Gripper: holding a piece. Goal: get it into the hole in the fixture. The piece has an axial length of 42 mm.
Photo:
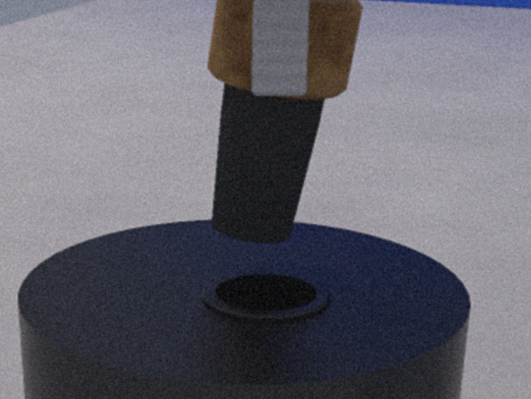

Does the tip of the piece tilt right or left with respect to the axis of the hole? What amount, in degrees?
8 degrees left
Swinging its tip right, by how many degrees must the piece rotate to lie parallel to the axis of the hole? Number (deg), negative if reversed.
+8
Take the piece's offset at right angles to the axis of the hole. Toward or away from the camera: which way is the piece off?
Away from the camera
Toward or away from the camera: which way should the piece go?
Toward the camera
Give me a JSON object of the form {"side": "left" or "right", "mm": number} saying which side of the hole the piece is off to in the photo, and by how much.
{"side": "left", "mm": 3.0}
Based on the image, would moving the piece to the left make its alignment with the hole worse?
Yes
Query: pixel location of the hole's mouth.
(266,291)
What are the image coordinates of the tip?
(250,229)
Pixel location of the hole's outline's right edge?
(317,292)
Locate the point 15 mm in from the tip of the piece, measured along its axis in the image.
(264,149)
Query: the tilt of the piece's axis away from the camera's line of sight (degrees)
72
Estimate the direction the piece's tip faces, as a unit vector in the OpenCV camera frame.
[-0.13, 0.88, 0.45]
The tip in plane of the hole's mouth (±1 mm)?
No
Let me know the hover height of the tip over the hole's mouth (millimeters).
6.9
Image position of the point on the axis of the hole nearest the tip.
(267,254)
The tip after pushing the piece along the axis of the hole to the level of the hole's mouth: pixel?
(249,264)
